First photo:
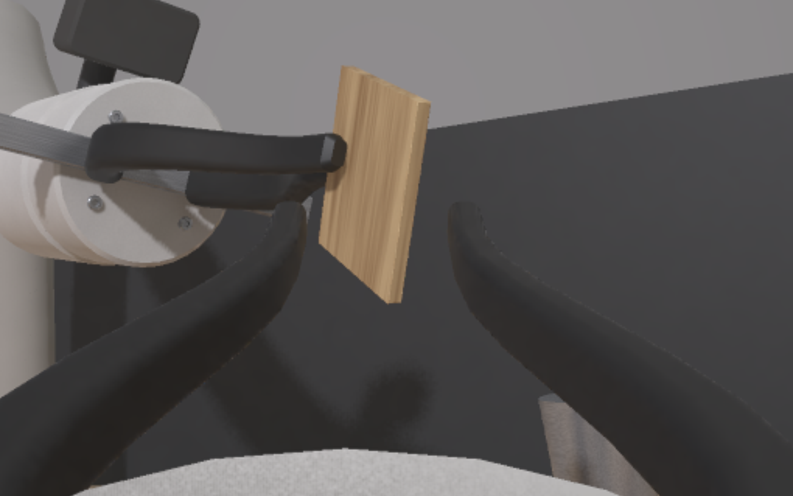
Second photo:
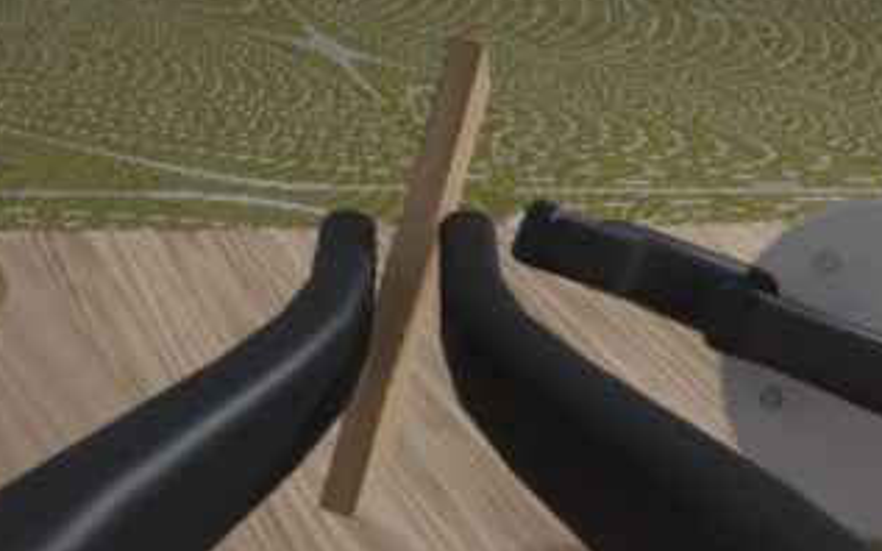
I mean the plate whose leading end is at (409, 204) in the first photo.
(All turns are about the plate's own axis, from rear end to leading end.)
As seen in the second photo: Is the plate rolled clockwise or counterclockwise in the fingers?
Clockwise
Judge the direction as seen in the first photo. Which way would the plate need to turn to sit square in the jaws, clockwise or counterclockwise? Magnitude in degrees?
Clockwise, 16 degrees
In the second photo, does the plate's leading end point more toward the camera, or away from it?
Away
